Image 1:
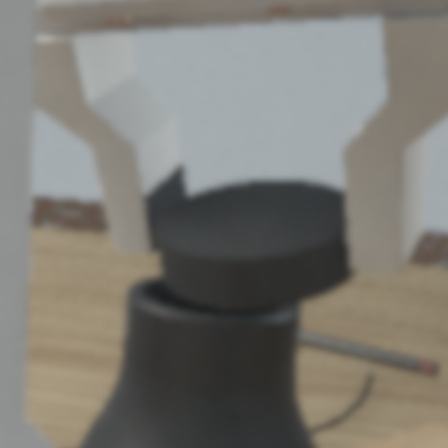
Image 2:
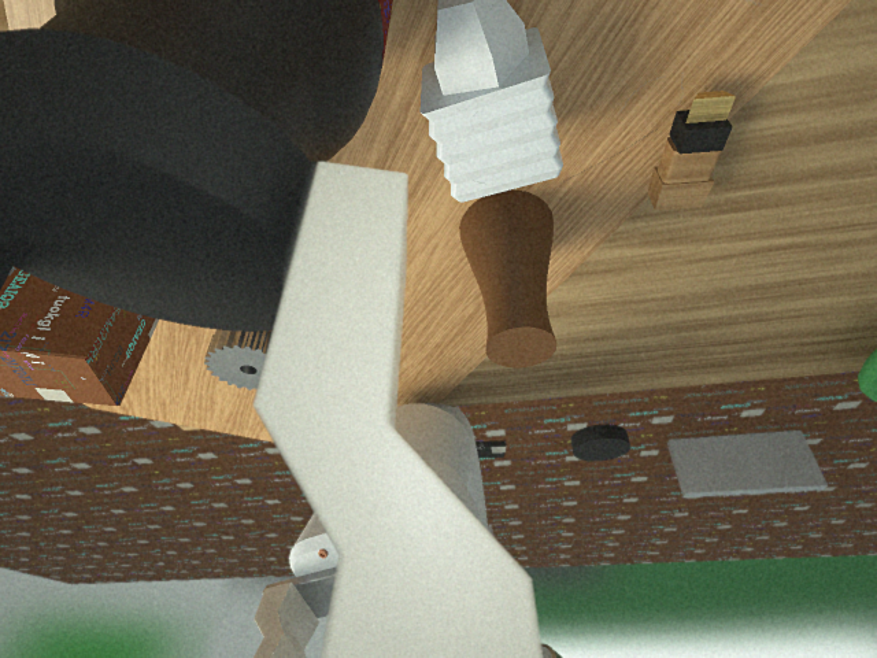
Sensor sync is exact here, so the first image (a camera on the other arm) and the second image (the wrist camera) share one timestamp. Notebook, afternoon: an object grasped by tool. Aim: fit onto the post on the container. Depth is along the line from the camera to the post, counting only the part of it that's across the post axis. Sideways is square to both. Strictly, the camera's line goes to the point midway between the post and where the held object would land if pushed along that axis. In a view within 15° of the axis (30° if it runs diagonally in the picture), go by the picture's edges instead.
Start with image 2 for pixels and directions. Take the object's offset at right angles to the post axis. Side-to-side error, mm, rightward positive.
3.3 mm
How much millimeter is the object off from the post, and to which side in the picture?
3.3 mm to the right
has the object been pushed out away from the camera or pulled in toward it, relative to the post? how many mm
pulled in toward the camera, 9.6 mm
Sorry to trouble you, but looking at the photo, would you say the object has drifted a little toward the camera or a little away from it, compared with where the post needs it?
toward
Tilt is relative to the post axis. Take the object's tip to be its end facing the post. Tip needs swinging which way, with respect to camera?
Away from the camera.
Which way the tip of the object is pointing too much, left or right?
It points too much to the left.
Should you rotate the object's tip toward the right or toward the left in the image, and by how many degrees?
Toward the right, 5.6°
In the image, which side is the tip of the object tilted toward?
Left
